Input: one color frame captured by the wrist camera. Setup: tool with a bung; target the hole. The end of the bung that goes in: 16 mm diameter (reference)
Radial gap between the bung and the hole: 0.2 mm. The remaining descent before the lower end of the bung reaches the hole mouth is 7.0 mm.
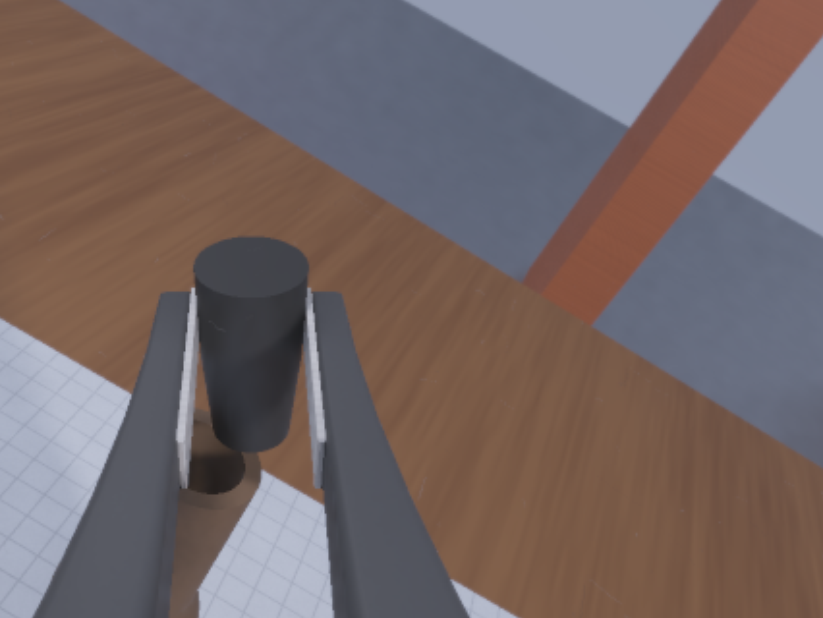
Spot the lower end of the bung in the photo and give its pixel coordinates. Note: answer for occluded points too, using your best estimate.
(251, 425)

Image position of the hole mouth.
(200, 455)

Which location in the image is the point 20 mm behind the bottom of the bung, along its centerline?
(251, 329)

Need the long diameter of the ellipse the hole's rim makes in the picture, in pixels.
97

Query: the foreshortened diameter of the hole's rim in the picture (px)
67

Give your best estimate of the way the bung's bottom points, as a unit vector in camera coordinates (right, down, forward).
[0.00, 0.81, 0.59]

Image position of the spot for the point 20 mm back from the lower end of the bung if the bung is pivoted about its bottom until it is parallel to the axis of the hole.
(299, 338)

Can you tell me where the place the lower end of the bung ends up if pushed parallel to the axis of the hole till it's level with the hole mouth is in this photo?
(236, 453)

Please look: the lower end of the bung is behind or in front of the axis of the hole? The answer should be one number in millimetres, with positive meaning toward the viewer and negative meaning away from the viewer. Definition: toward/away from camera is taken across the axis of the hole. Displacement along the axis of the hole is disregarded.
-5

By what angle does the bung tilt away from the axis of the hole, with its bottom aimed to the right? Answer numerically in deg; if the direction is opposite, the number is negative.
21.1
